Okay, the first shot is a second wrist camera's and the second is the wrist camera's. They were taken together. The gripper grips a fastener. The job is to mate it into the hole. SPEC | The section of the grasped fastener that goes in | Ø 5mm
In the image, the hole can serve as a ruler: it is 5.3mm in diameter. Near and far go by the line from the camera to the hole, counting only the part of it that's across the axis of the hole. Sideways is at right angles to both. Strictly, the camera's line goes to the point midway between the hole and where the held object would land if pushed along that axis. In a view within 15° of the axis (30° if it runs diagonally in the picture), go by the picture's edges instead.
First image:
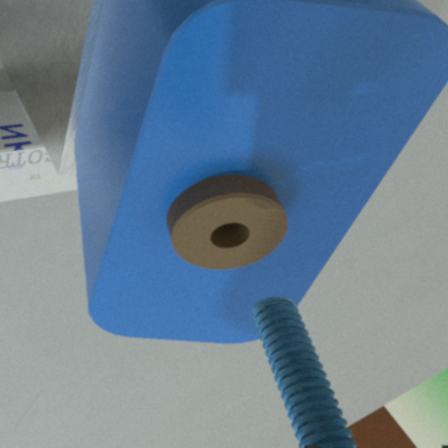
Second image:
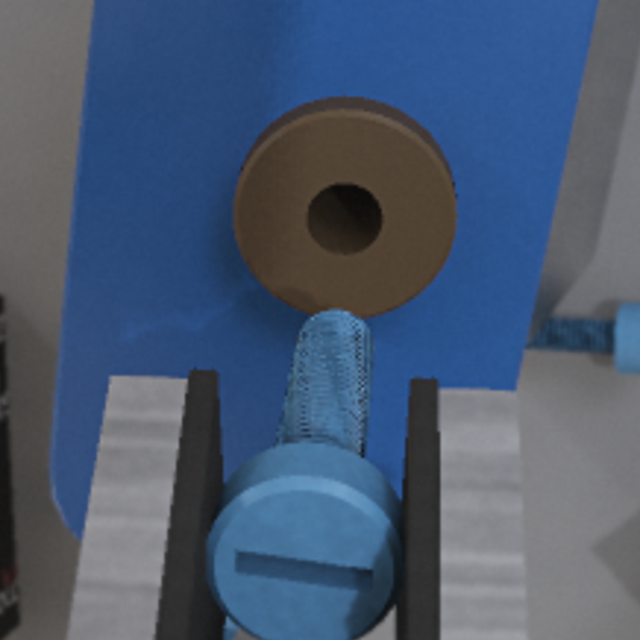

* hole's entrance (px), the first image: (229, 235)
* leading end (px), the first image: (272, 307)
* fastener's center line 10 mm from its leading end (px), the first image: (311, 405)
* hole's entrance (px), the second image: (344, 219)
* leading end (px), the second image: (335, 345)
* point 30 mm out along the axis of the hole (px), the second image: (330, 408)
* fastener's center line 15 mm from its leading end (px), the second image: (321, 443)
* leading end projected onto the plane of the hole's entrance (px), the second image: (341, 270)
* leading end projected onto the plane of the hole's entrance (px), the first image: (236, 216)
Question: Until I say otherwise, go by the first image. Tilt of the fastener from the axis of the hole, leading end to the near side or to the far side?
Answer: near side
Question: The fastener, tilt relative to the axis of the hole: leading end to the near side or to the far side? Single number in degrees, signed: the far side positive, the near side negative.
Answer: -3
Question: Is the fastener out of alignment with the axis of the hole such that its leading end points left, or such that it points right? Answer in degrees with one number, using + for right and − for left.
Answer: 0
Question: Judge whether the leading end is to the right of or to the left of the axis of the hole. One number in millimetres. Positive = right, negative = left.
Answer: +1.7
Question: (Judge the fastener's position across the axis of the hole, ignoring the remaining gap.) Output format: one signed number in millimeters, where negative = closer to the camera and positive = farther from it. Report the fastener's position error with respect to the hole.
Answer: -3.4
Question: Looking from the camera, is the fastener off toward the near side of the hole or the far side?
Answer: Near side
